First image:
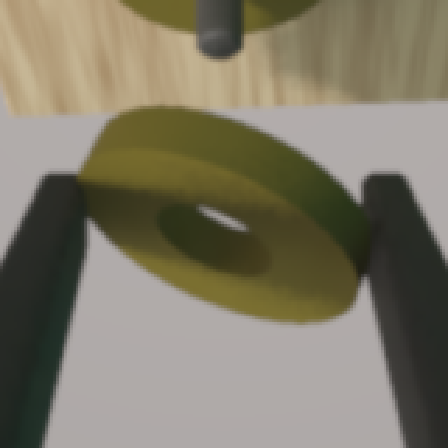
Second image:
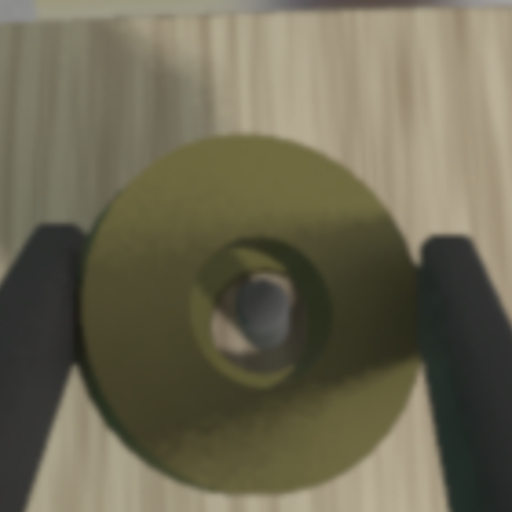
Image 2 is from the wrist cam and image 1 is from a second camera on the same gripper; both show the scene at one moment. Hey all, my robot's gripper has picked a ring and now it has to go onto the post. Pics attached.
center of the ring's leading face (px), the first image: [232, 197]
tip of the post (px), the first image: [219, 49]
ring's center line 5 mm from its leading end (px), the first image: [219, 226]
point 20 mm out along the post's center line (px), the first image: [219, 153]
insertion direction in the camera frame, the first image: [0.00, -0.74, 0.67]
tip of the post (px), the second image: [262, 304]
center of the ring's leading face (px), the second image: [240, 319]
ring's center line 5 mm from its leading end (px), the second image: [255, 314]
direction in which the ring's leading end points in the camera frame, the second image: [-0.38, 0.24, 0.89]
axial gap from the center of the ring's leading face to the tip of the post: 31 mm
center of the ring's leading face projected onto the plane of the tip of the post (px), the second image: [247, 347]
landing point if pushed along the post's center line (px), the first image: [231, 24]

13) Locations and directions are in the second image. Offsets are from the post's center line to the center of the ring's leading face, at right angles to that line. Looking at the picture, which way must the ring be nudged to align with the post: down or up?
Up

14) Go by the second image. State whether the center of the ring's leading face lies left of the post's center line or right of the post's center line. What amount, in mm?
2 mm left

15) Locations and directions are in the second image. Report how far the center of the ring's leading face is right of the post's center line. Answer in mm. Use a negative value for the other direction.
-2

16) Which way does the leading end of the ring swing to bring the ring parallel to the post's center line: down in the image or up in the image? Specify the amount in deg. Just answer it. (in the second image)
1 deg up

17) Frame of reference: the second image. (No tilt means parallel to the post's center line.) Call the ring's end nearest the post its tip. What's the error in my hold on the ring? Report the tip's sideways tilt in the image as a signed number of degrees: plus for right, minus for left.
-22°

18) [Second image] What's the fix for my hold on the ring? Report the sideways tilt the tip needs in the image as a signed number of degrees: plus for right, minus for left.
22°

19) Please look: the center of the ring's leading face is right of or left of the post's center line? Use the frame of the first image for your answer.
right

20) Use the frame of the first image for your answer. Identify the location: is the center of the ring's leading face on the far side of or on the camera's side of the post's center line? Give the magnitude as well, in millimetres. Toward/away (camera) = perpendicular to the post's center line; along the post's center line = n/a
6 mm to the camera's side

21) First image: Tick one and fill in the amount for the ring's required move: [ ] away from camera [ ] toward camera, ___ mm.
Away from camera, 6 mm
